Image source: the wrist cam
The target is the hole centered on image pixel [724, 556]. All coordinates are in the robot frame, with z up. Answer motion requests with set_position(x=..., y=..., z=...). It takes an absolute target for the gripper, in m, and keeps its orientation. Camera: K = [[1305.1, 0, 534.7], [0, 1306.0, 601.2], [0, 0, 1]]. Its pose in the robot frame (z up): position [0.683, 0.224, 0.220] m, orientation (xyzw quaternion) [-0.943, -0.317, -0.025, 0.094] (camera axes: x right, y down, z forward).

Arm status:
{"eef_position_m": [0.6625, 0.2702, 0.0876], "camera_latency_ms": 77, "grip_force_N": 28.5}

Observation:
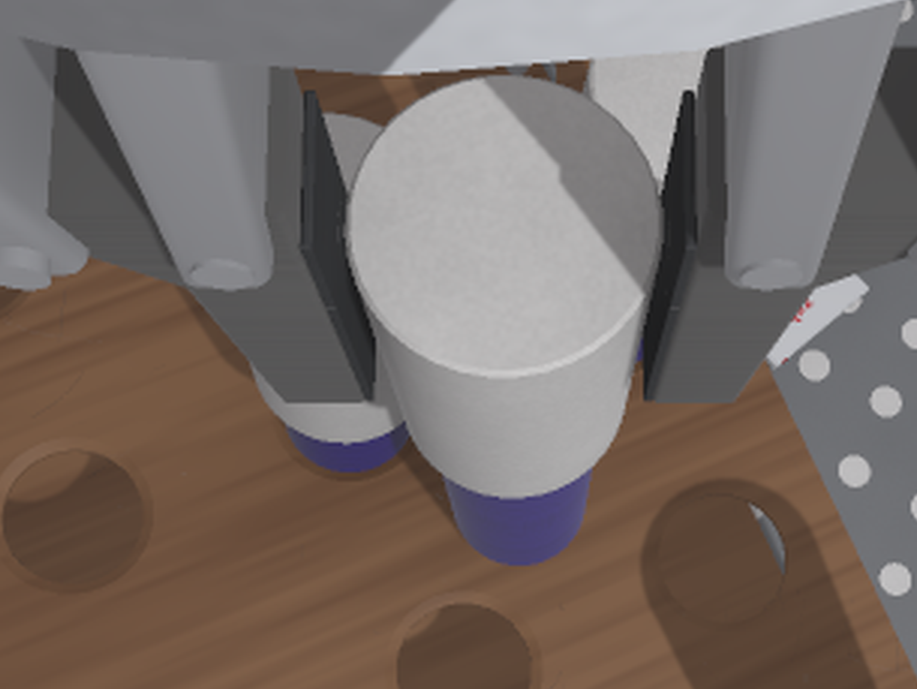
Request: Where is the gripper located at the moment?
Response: [0.6625, 0.2702, 0.0876]
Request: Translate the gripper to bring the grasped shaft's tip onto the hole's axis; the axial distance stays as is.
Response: set_position(x=0.6974, y=0.2857, z=0.0876)
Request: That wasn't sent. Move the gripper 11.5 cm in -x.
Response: set_position(x=0.5475, y=0.2702, z=0.0876)
